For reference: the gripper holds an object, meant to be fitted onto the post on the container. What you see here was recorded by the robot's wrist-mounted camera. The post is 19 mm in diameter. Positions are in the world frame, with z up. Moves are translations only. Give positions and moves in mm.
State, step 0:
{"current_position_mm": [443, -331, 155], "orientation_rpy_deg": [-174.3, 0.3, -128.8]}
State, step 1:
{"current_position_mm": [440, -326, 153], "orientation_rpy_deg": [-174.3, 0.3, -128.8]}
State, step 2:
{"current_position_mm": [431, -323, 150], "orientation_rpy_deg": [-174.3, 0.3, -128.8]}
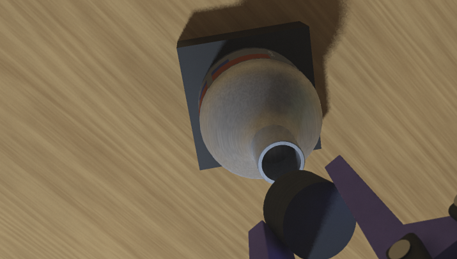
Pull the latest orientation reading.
[-174.3, 0.3, -128.8]

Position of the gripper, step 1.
[440, -326, 153]

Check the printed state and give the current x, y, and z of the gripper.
[431, -323, 150]

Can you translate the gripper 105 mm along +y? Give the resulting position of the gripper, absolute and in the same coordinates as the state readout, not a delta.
[431, -218, 150]
